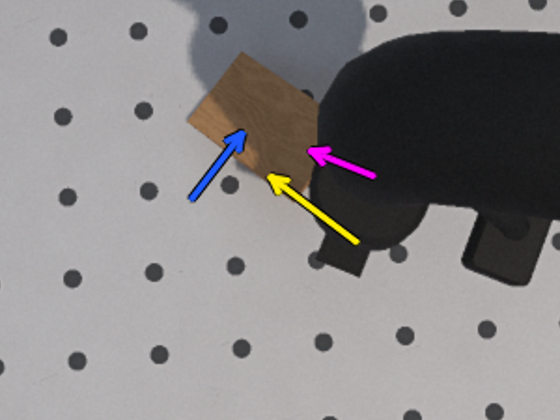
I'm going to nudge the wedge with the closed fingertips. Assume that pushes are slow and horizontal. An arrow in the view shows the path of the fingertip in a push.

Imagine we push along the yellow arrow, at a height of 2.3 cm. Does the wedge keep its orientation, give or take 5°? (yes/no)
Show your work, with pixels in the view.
The push goes from (356, 241) to (271, 177).
In the view, it goes mostly left.
The center of mass is at (282, 136).
The push's line passes below the center of mass.
Pushing left, below the center of mass, turns it clockwise.
Answer: no
